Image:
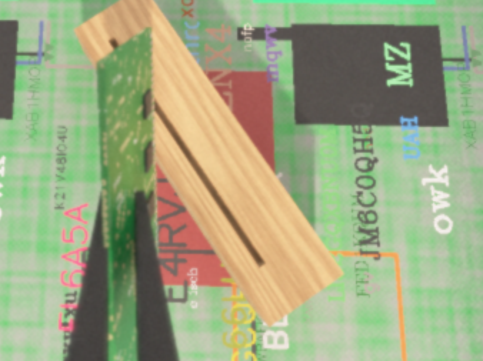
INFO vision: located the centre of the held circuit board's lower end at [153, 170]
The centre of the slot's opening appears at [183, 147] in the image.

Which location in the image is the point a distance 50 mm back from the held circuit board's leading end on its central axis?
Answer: [115, 253]
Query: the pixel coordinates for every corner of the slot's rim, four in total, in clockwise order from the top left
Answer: [109, 43], [115, 39], [263, 259], [257, 264]
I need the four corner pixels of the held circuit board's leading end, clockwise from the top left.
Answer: [146, 33], [152, 33], [159, 299], [154, 298]
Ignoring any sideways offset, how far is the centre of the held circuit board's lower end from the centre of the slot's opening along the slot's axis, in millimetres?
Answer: Can't tell exactly from nearly end-on: about 0 to 19 mm. A side view would help.
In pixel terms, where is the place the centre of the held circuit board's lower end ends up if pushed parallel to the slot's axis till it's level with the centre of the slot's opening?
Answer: [152, 171]
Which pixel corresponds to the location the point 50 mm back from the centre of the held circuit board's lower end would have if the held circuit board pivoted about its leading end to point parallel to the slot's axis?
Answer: [157, 164]
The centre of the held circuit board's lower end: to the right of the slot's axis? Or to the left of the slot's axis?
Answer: left
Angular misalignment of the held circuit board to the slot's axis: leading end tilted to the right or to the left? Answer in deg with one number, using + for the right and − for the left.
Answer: 10
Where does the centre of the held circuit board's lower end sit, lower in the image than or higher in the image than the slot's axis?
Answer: lower
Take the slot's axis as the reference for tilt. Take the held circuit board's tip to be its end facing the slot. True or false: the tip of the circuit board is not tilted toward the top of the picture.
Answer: False
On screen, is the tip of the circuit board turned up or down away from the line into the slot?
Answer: up
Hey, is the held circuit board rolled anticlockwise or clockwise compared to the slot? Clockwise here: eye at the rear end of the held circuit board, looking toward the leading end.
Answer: clockwise
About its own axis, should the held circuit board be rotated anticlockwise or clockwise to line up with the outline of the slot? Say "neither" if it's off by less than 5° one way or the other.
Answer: anticlockwise
